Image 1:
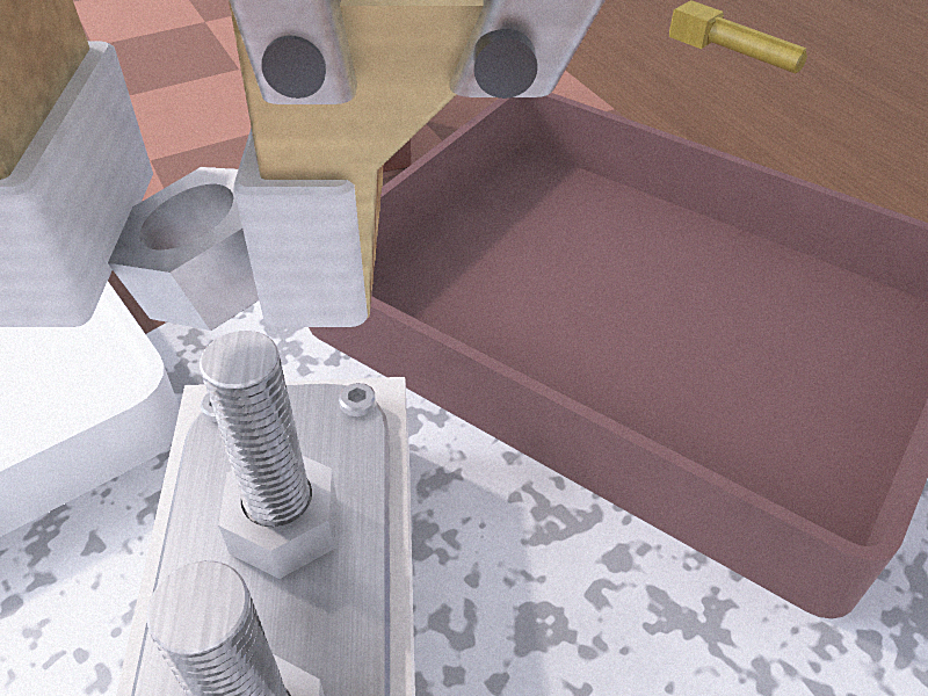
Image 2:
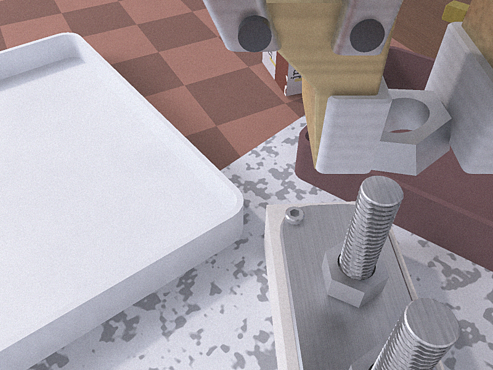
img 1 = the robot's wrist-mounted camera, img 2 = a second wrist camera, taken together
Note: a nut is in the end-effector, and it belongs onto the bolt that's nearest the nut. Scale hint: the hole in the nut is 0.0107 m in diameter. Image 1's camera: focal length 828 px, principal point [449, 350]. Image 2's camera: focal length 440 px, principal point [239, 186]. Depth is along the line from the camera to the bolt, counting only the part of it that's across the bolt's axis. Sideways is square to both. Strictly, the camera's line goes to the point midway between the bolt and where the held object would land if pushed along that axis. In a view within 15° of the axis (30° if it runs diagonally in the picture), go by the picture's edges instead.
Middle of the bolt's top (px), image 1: [238, 356]
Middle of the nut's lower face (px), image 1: [224, 275]
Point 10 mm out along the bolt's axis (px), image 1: [222, 296]
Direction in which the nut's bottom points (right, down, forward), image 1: [0.28, 0.67, 0.69]
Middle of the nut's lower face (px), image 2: [401, 146]
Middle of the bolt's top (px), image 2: [382, 189]
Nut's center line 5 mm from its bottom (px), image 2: [400, 128]
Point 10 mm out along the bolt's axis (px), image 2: [393, 157]
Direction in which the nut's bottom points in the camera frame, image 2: [0.28, 0.67, 0.69]
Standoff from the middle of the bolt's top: 13.3 mm
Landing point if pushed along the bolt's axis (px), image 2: [386, 189]
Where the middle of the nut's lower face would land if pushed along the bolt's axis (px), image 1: [245, 356]
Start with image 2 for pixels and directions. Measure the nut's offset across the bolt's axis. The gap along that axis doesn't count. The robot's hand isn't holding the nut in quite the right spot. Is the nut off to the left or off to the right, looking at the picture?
It's off to the right.
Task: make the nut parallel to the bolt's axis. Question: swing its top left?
No
